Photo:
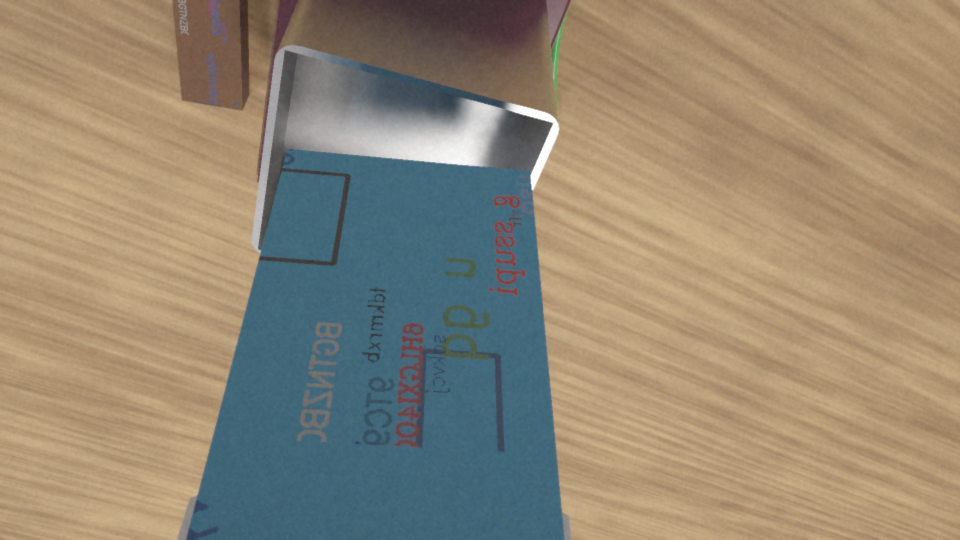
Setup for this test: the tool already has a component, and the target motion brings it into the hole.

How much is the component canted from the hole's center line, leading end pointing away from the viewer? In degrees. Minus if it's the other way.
-1.2
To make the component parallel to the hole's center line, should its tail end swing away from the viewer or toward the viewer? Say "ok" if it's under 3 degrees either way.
ok
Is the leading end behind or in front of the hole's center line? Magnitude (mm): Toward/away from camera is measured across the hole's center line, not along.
3.0 mm behind
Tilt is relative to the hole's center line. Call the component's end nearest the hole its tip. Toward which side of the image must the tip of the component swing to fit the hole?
Right
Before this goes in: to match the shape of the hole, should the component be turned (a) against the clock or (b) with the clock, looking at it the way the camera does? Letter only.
b
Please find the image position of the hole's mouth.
[394, 191]
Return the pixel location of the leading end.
[404, 244]
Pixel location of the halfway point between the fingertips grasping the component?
[382, 526]
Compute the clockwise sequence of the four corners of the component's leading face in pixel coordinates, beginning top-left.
[290, 149], [527, 171], [495, 320], [300, 306]
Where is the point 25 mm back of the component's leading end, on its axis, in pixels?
[396, 345]
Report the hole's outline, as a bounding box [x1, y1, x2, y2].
[257, 49, 554, 298]
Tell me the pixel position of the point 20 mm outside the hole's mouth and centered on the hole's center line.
[383, 259]
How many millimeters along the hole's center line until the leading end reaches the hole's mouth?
12.2 mm
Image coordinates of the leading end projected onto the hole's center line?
[388, 230]
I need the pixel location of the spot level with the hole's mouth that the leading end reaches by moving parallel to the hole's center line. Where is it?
[409, 204]
